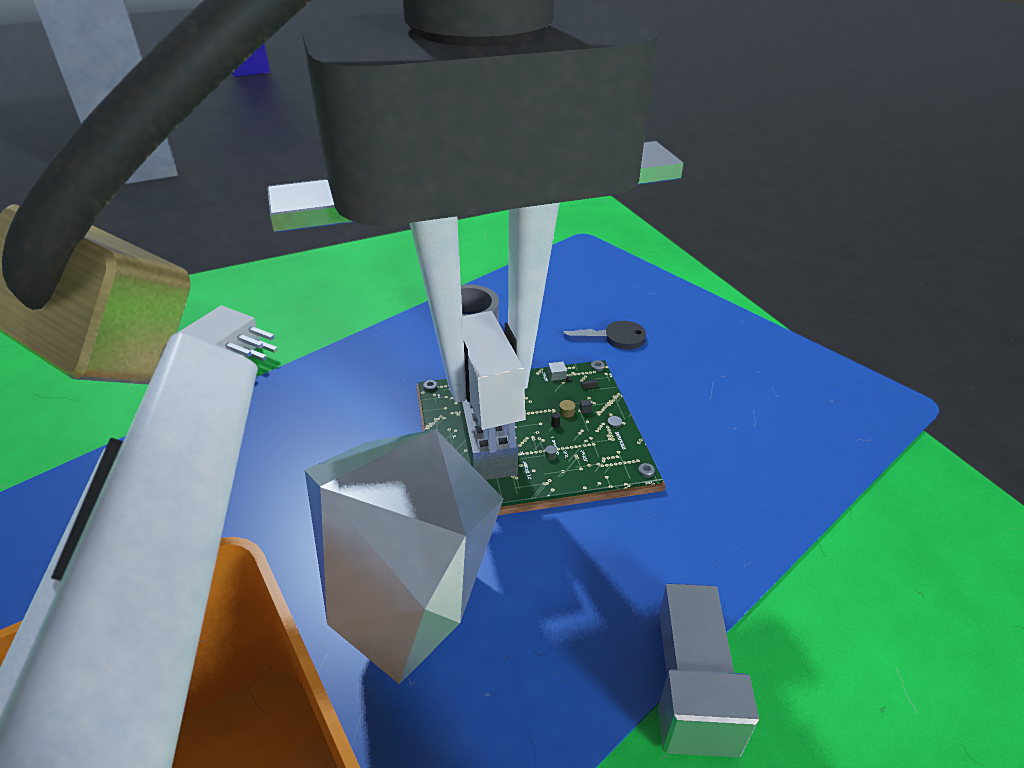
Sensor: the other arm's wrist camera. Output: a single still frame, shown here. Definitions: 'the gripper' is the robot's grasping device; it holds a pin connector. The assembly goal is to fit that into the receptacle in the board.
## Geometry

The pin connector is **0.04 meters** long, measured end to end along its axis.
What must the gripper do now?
Swing the pin connector's rear end 2° right, pivoting on its leading end. Twist it 6° clockwise, as seen from its rear end. Move the pin connector 0.002 m left and 0.012 m farther from the camera. Then slide it straight in.
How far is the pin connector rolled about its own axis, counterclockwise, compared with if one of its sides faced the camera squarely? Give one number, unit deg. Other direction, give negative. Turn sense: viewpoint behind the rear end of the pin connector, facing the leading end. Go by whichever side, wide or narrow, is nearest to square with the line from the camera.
+13
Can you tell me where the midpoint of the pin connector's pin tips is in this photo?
(491, 422)
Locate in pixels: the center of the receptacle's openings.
(487, 415)
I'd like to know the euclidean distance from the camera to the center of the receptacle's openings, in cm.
30.0 cm
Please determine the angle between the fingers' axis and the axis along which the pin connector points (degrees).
3°
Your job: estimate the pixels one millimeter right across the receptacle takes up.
2.3
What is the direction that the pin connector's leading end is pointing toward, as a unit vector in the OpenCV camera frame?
[0.04, 0.78, 0.62]
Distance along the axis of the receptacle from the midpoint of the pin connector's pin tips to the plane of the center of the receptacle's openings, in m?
0.007 m
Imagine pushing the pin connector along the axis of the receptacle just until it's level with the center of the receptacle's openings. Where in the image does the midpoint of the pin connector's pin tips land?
(491, 434)
